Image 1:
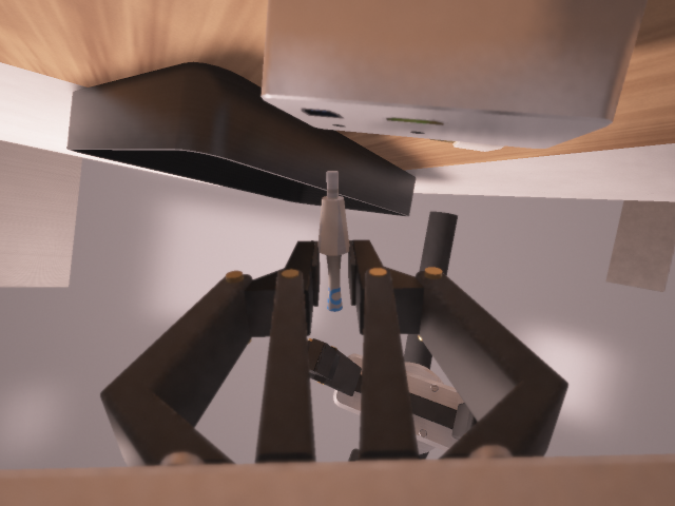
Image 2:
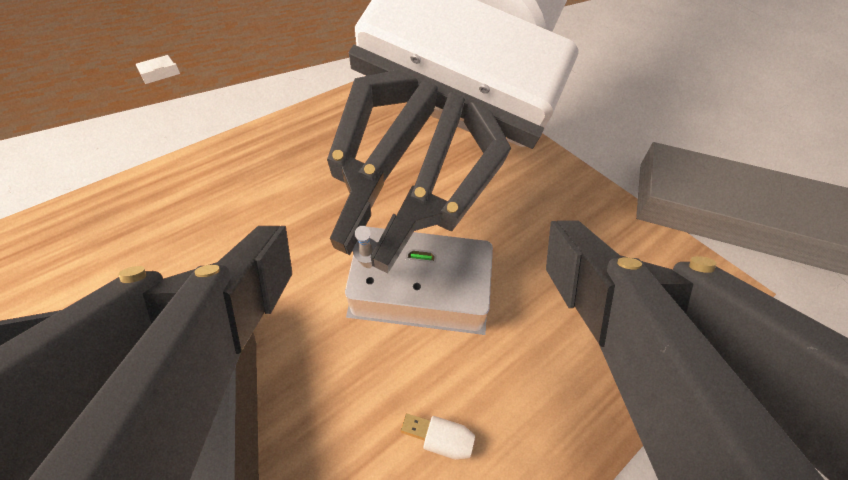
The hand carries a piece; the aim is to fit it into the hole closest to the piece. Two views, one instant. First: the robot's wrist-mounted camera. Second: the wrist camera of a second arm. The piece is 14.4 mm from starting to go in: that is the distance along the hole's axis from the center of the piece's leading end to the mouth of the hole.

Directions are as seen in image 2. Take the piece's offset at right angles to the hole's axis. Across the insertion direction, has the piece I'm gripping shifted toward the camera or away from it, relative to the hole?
It has shifted away from the camera.

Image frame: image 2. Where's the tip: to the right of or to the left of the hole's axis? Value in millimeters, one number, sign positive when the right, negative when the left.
1

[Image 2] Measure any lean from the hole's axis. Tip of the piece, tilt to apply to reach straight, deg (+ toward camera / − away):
13.0°

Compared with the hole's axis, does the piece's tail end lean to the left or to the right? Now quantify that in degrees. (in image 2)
0.0 deg

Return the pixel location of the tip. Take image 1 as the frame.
[332, 171]

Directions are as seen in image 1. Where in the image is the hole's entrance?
[339, 125]

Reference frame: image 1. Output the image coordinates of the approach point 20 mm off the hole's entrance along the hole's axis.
[331, 189]

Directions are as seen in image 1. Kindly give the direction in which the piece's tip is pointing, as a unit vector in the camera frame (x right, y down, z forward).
[-0.01, -0.92, -0.39]

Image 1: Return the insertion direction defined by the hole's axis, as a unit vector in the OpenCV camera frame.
[0.12, -0.97, -0.22]

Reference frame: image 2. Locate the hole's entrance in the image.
[370, 280]

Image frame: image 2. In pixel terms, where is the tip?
[368, 264]

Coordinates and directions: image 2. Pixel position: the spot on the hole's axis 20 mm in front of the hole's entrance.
[366, 263]

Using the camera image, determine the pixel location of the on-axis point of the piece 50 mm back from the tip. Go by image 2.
[362, 233]

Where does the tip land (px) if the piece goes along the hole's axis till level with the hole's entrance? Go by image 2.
[371, 277]

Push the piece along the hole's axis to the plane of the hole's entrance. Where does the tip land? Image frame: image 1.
[338, 124]
